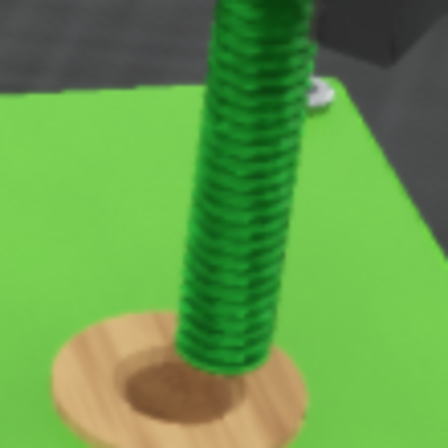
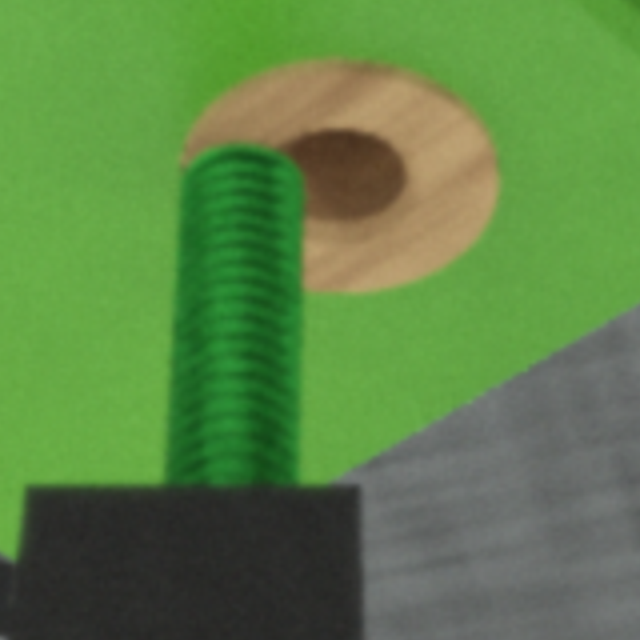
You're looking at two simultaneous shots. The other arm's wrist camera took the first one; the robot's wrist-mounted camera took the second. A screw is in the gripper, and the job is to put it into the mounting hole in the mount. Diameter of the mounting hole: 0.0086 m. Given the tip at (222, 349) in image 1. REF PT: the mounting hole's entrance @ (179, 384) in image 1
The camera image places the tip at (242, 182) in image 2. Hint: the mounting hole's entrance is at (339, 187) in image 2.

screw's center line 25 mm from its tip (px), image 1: (258, 73)
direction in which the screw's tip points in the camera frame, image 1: [-0.08, 0.80, 0.60]
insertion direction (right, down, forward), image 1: [-0.08, 0.80, 0.60]
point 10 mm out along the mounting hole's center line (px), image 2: (339, 307)
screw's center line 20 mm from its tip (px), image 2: (234, 434)
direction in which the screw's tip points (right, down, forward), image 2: [0.00, -0.73, 0.68]
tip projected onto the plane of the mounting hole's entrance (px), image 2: (242, 181)
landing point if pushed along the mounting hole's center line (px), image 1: (221, 350)
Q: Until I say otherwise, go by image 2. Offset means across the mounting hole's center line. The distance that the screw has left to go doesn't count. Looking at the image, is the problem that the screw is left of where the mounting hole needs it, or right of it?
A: It's left of it.
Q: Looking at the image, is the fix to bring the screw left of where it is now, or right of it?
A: The fix is to bring it right.
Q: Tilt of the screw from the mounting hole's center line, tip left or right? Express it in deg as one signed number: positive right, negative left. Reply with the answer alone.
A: 0
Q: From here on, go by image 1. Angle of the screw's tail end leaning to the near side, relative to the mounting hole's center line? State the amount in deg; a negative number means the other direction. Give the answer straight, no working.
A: 0
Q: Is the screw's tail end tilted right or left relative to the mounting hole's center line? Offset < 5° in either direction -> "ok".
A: ok
